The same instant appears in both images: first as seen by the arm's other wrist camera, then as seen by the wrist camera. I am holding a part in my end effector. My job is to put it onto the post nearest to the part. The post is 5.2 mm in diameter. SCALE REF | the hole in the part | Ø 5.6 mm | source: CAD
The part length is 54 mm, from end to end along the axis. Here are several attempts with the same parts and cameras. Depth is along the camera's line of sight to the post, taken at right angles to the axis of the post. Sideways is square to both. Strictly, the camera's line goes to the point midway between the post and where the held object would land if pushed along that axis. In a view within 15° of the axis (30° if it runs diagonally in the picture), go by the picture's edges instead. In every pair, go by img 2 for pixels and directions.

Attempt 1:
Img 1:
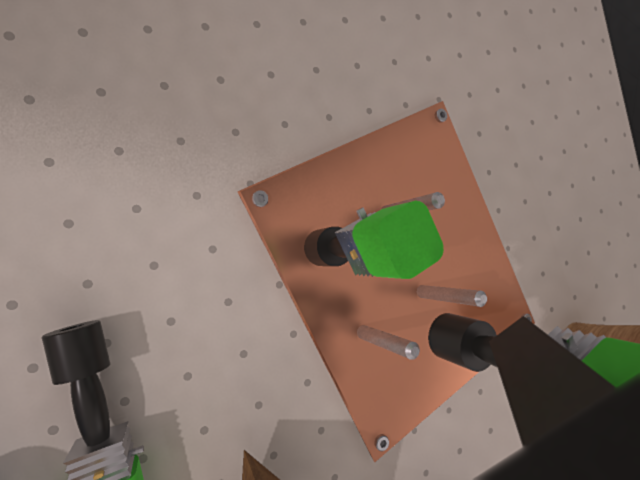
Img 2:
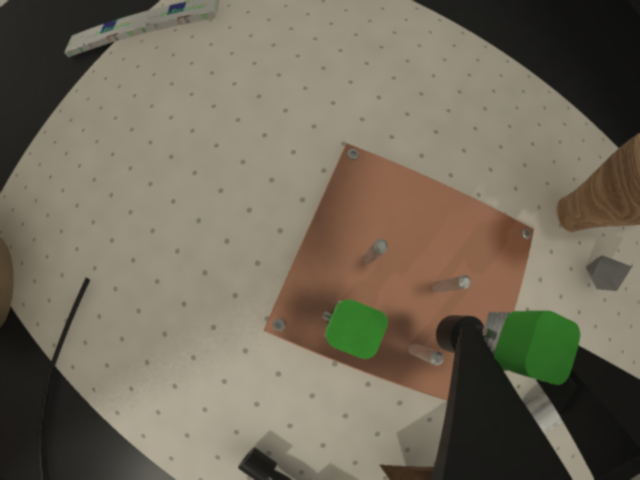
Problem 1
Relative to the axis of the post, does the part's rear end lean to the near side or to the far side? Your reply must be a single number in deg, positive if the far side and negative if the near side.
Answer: 2
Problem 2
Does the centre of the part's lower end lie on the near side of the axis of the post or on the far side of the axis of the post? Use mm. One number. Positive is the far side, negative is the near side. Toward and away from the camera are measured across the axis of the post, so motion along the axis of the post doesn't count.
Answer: 1.3
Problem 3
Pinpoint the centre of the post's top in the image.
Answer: (438, 358)
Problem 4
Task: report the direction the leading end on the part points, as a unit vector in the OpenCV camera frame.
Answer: [-0.05, 0.19, 0.98]

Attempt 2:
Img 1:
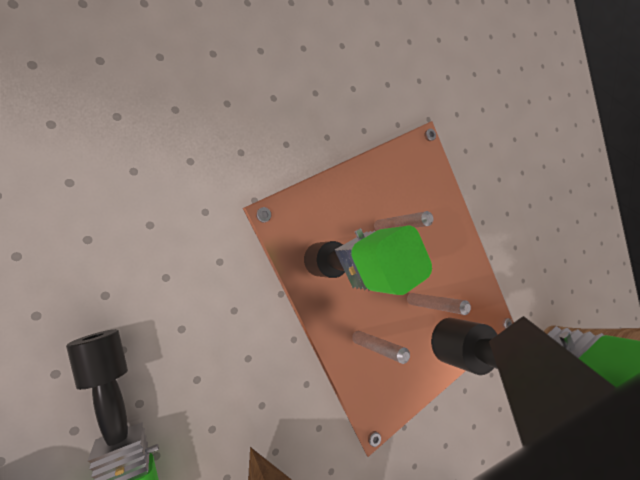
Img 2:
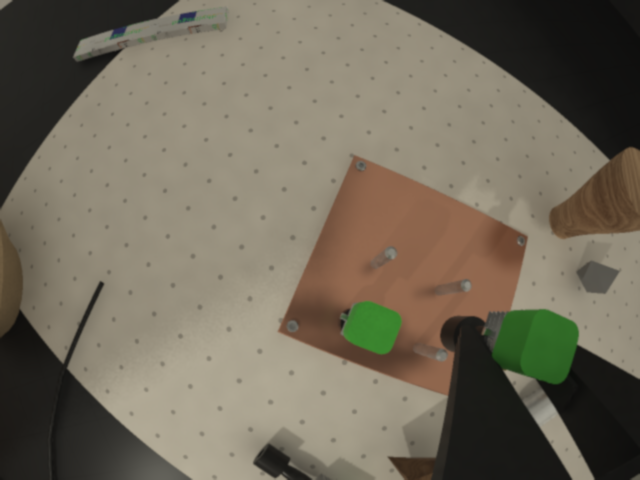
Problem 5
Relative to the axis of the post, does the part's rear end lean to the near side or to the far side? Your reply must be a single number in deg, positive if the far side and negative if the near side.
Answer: -2
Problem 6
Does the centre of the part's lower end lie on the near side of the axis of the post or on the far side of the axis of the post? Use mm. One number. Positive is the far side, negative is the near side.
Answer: -2.6
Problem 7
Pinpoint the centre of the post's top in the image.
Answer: (443, 355)
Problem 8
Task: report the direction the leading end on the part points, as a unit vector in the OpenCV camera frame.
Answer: [0.00, 0.20, 0.98]

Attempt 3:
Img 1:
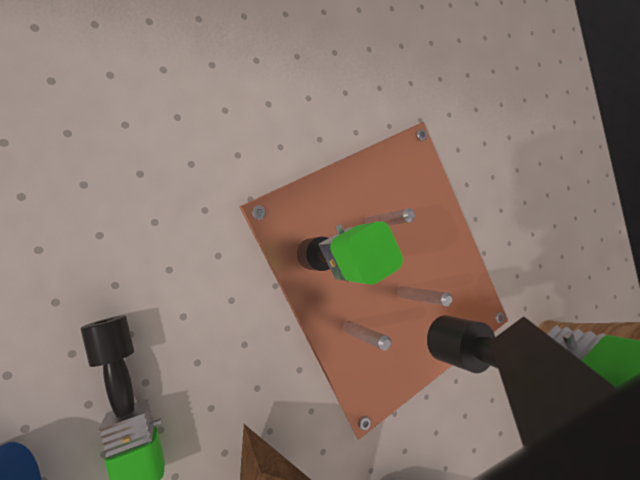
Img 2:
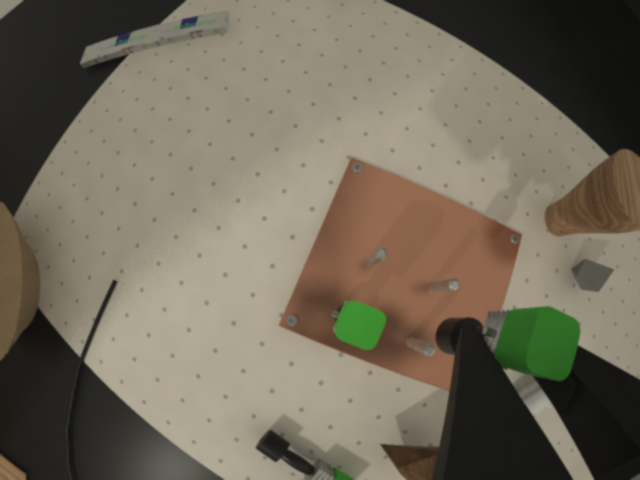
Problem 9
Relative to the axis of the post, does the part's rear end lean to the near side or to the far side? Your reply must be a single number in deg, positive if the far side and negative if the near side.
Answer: 2
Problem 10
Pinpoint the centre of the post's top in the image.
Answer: (430, 350)
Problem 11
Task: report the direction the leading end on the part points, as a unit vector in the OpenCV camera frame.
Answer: [-0.06, 0.22, 0.97]

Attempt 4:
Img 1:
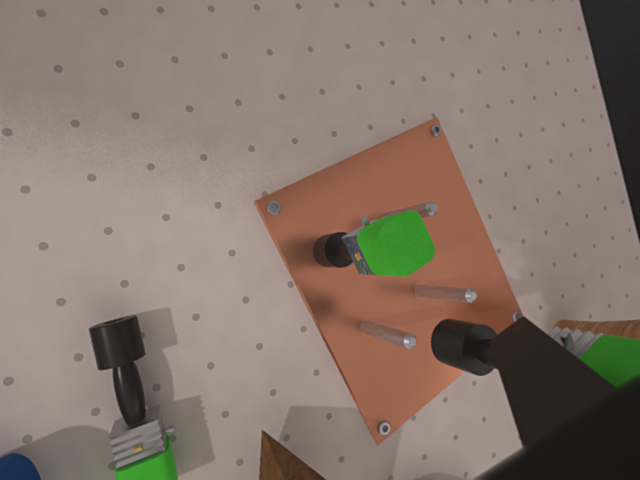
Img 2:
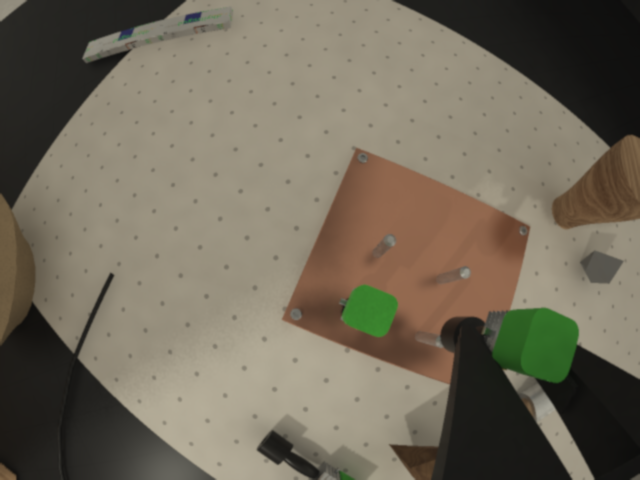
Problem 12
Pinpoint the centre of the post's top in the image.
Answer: (442, 341)
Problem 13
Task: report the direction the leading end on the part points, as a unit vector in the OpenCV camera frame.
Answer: [0.00, 0.21, 0.98]

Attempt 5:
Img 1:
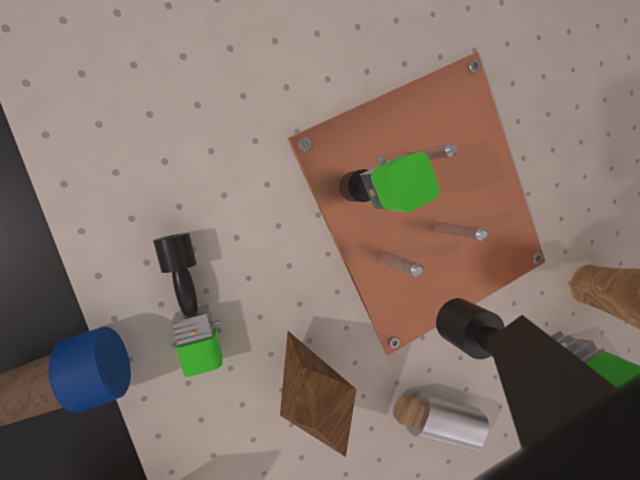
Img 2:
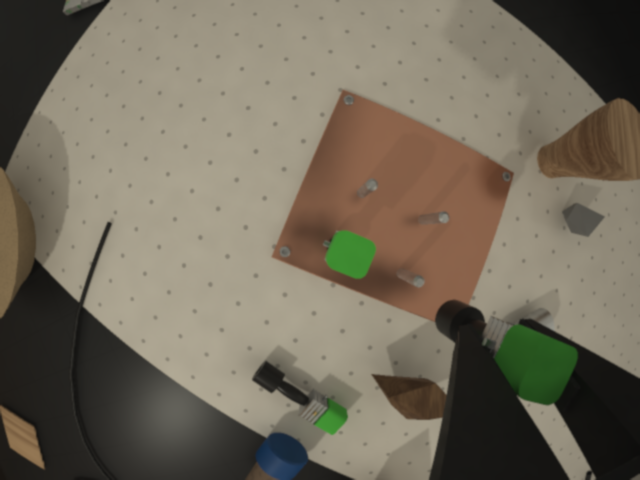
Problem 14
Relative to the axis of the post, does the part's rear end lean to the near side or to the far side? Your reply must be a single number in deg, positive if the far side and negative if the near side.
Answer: 2
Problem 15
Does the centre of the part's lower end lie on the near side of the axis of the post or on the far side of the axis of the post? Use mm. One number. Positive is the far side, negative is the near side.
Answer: 7.1
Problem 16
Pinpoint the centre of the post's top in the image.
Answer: (419, 281)
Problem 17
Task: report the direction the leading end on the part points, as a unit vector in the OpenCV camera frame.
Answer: [-0.05, -0.02, 1.00]

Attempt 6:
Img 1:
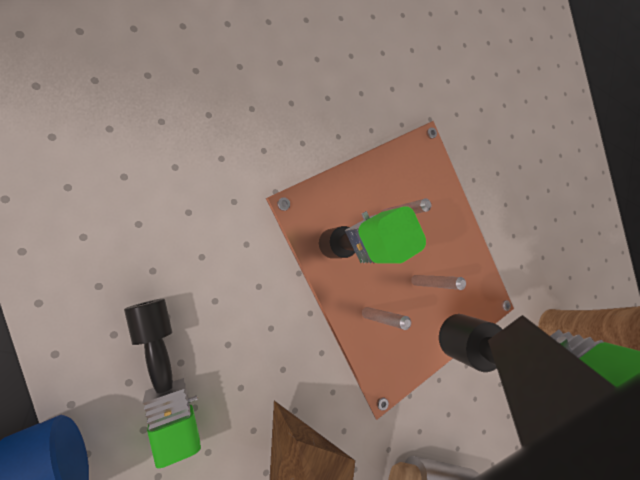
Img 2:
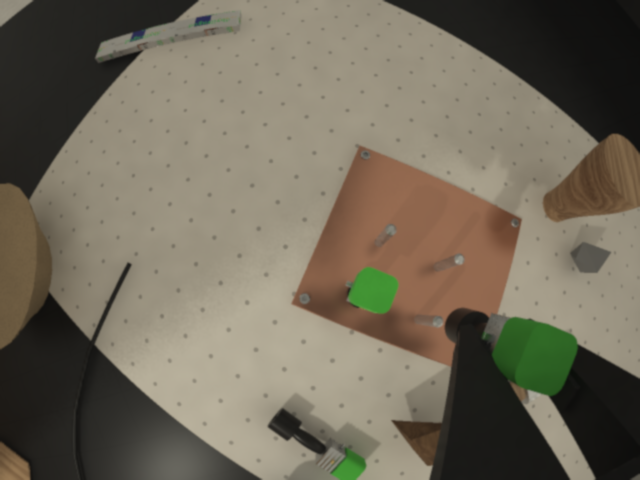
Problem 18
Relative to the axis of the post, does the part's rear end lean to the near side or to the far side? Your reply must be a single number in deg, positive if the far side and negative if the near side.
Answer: -2
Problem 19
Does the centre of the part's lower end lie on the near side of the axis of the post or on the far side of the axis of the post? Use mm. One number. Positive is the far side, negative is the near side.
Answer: -1.4
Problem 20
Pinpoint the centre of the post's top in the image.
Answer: (439, 321)
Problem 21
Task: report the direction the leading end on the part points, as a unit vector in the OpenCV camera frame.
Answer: [0.05, 0.10, 0.99]
